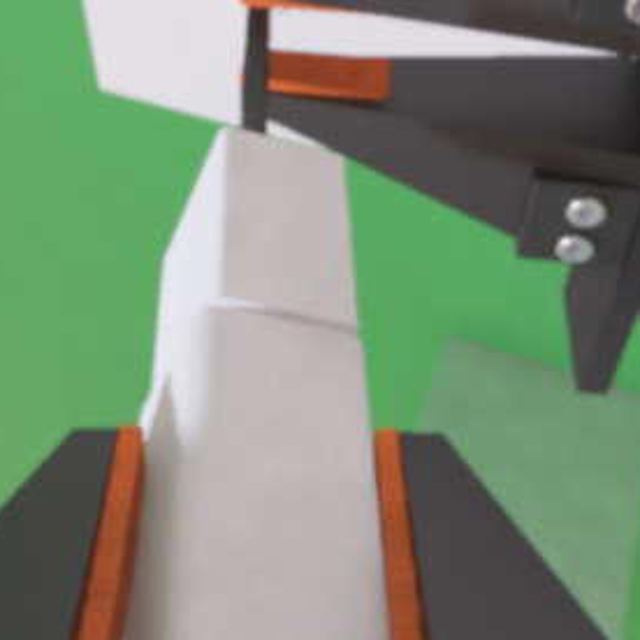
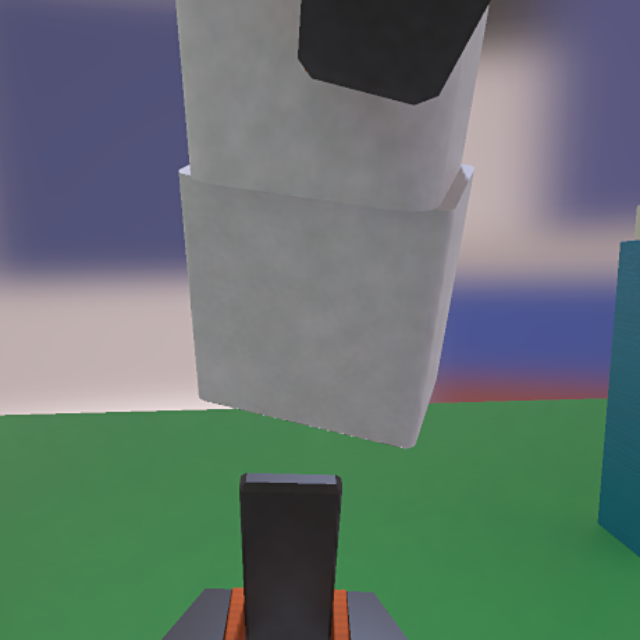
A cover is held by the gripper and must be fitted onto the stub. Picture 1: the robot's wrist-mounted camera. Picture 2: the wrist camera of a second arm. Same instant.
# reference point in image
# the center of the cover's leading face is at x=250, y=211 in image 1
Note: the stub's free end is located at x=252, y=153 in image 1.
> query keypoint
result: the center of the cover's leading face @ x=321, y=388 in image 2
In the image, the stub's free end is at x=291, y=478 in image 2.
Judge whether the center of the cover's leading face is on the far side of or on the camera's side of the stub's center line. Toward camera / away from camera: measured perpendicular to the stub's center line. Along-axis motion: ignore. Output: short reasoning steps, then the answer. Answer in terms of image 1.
Image 1: leading end at x=250, y=211, stub at x=252, y=153
Image 2: leading end at x=321, y=388, stub at x=291, y=478
Let g be the gap along the axis, d the offset away from image 1's camera, and s the offset to the right in image 1
s ≈ 0.1 mm
In image 1 it looks 6.8 mm out along the axis: 0.67 g + 0.74 d = 6.8
In image 2 it looks 3.2 mm across the axis (right is positive): -1.0 d - 0.05 s = 3.2
Solving: g = 13.7 mm, d = -3.2 mm
=> Camera's side

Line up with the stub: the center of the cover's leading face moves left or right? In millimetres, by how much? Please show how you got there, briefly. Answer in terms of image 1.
Leading end at x=250, y=211, stub at x=252, y=153
Gap along the axis ≈ 13.6 mm
Pushed straight on, it lands at x=254, y=134
Its miss has a component of 0.9 px right
Scale that way ≈ 7.86 px/mm
Offset = 0.9 / 7.86 = 0.1 mm
=> Left, 0.1 mm

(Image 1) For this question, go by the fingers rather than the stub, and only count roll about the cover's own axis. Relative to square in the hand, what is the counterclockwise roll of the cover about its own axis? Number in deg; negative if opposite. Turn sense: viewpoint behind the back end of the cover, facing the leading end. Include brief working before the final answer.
Across its leading end, its midline runs from x=191, y=197 to x=308, y=225
Square in the fingers, that would run from x=188, y=211 to x=312, y=211
So it's rolled about 19° clockwise
=> -19

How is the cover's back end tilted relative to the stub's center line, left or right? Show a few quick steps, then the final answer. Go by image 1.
Leading end at x=250, y=211
30 mm back along its center line: x=248, y=438
If it were straight, that would be at x=239, y=438
The difference has a component of 9.0 px right
At about 10.59 px/mm, that's 9.0 / 10.59 = 0.8 mm
Its back end leans asin(0.8 / 30) = 2° that way, so its leading end points left
=> Right

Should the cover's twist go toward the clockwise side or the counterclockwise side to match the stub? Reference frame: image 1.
counterclockwise

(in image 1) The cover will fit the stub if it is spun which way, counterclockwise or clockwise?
counterclockwise

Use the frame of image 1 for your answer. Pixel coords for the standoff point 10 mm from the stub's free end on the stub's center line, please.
x=249, y=209

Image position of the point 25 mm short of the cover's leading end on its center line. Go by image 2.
x=333, y=156

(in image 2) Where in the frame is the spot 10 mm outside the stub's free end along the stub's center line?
x=292, y=412

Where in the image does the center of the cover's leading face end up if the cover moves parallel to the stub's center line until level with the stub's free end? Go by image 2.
x=316, y=480

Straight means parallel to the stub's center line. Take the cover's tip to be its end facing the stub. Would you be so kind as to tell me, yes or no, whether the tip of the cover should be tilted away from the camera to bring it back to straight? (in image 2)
No

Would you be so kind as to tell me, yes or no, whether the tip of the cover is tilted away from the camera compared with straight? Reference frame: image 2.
Yes
